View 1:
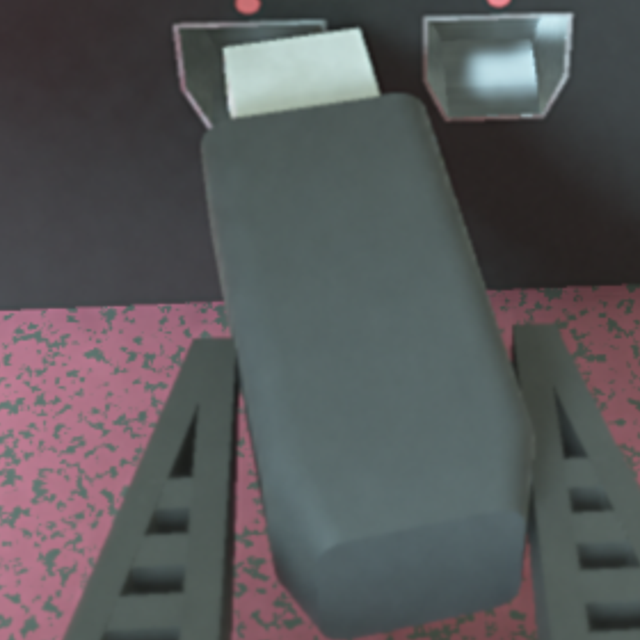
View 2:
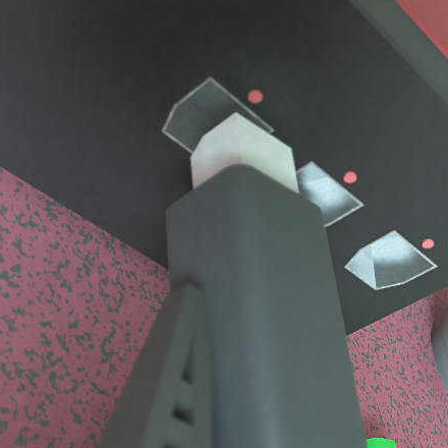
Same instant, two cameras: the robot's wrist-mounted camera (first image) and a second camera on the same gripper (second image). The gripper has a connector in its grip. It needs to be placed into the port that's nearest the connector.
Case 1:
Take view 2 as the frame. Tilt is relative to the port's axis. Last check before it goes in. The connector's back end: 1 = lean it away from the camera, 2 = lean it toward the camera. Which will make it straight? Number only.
2
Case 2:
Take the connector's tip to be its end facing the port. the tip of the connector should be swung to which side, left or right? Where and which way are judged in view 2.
right
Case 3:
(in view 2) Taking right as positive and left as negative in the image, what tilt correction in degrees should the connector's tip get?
7°
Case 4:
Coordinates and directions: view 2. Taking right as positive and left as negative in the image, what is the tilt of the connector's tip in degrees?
-7°
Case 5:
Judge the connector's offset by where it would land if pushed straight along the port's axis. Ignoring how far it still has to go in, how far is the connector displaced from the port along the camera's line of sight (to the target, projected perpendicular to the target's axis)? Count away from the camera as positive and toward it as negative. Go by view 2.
+1.5 mm
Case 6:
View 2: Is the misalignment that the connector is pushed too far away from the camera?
Yes
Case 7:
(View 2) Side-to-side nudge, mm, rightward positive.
-3.8 mm
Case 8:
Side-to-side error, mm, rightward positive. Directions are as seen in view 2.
3.8 mm
